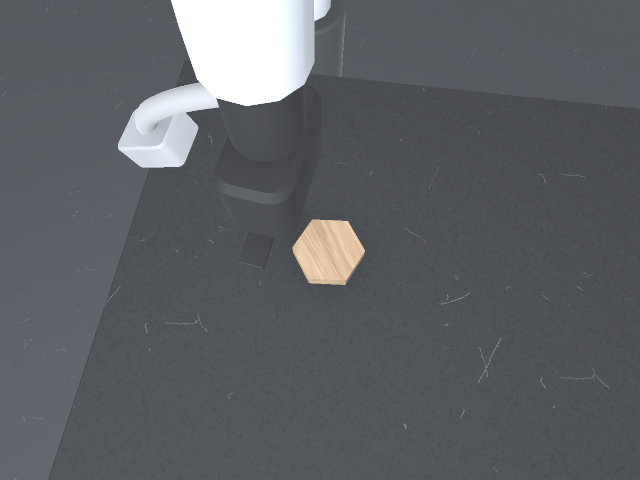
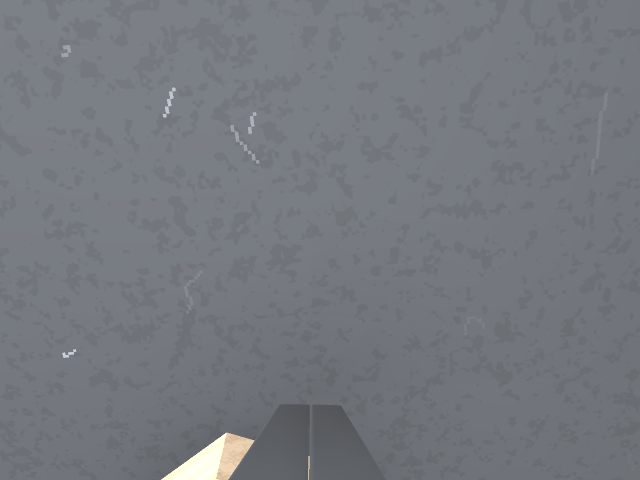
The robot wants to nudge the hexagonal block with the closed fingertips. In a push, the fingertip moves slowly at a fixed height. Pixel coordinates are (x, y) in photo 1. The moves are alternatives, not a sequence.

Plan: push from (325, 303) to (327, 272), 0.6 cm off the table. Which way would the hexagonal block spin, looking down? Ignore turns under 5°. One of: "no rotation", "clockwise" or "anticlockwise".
no rotation

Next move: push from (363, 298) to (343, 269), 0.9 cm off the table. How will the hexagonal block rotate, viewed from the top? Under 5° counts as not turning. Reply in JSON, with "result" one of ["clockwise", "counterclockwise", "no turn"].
{"result": "no turn"}

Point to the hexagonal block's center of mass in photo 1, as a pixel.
(328, 251)

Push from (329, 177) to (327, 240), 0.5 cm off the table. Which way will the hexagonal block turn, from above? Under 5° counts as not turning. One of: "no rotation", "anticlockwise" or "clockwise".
no rotation

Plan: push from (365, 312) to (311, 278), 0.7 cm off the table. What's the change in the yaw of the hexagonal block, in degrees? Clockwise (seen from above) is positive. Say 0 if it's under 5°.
20

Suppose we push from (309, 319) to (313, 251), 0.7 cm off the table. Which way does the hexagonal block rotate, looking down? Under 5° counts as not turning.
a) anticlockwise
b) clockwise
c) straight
b

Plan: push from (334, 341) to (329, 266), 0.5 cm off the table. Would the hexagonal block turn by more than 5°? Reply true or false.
false

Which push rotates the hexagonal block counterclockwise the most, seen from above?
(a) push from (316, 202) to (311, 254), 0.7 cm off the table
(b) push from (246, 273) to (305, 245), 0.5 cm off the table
(a)

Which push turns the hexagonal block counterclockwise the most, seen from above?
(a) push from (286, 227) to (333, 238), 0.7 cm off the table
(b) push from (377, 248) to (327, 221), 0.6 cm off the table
(b)
